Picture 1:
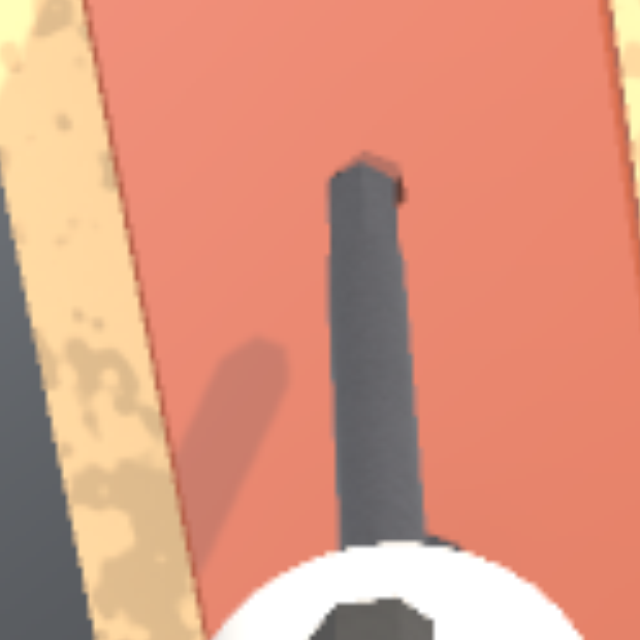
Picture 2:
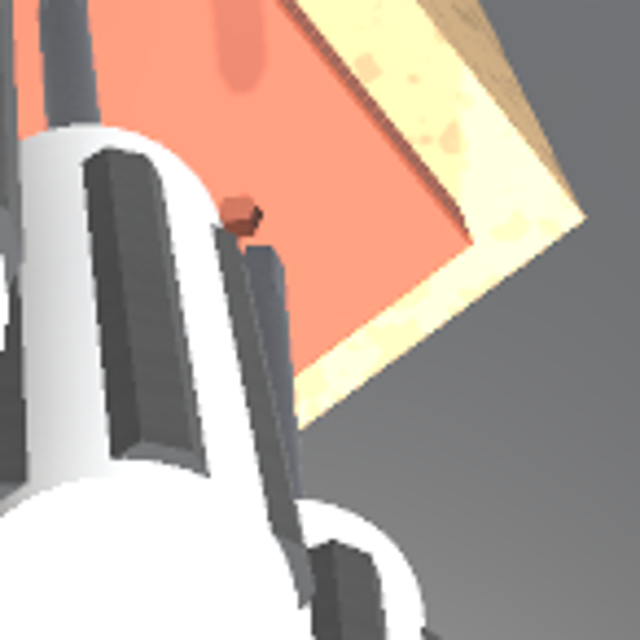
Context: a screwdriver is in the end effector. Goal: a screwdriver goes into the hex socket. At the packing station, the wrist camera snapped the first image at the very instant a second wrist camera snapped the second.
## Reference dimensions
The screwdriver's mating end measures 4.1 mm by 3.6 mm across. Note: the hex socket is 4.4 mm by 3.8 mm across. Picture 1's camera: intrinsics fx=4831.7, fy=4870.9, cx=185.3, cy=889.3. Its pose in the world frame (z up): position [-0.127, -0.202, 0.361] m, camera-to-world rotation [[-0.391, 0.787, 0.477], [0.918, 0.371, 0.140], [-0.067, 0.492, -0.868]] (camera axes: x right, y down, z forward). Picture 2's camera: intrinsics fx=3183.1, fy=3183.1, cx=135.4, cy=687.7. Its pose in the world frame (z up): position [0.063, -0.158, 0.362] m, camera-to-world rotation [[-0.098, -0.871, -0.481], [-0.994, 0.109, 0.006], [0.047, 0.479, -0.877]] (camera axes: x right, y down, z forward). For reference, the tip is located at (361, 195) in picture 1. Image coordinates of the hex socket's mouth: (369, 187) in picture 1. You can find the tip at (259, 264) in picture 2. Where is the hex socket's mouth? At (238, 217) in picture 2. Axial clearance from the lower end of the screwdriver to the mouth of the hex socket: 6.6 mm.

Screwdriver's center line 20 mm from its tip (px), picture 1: (370, 344)
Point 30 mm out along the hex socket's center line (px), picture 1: (349, 407)
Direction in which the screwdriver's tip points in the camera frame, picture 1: [0.01, -0.50, 0.87]
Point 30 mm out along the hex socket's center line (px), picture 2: (268, 354)
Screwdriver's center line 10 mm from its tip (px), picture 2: (262, 311)
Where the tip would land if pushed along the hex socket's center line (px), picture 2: (253, 236)
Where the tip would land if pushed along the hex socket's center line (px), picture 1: (365, 151)
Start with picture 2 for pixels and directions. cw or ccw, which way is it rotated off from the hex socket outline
cw
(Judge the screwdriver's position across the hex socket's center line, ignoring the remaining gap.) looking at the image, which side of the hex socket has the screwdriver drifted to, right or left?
right
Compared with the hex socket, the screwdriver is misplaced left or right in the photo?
Right
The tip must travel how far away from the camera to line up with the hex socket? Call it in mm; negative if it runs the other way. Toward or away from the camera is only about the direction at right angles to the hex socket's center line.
-2
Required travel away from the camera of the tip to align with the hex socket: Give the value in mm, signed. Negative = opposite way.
-2
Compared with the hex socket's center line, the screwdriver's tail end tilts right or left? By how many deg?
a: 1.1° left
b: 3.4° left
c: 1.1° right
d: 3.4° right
b
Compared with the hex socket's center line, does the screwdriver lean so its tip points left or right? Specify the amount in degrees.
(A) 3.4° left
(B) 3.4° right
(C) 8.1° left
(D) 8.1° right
B
